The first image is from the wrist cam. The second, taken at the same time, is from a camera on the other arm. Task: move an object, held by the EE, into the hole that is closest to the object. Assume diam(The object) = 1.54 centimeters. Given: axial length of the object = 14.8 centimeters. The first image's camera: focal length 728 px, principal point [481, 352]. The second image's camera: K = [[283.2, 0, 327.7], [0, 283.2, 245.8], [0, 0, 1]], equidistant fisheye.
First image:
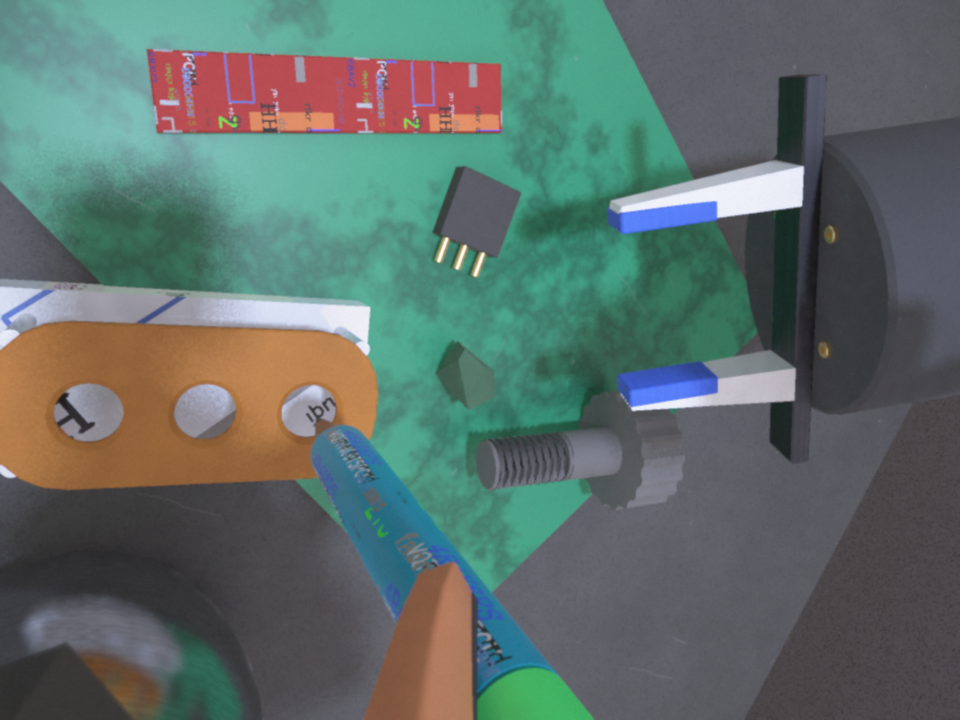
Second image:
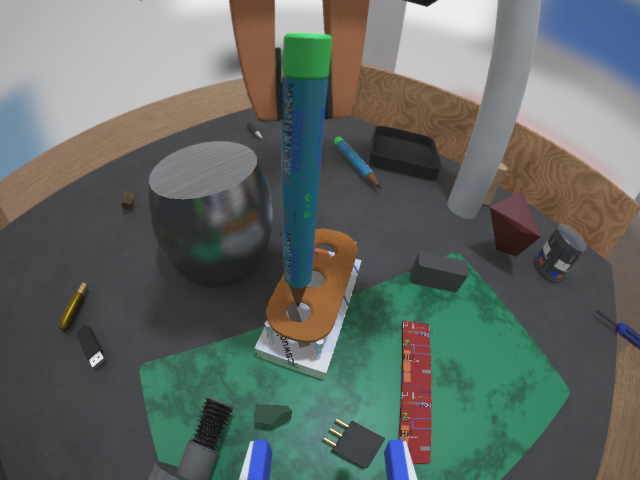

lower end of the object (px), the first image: [318, 419]
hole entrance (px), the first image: [310, 413]
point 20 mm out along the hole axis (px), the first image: [325, 433]
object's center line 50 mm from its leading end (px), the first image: [359, 482]
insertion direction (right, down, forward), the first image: [-0.41, -0.20, 0.89]
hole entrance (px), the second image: [298, 309]
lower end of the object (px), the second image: [297, 306]
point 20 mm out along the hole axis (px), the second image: [298, 292]
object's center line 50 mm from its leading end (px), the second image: [298, 251]
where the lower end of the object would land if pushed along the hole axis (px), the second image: [297, 310]
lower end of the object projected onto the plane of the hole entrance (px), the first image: [314, 414]

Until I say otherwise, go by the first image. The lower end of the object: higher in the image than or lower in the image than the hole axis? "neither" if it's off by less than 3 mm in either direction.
neither

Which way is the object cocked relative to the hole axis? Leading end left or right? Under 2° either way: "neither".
neither

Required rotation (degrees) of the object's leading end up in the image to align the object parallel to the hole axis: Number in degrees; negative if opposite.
-0.3

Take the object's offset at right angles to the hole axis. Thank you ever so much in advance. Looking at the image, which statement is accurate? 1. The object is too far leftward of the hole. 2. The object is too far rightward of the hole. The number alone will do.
2

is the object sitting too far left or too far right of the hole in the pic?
too far right
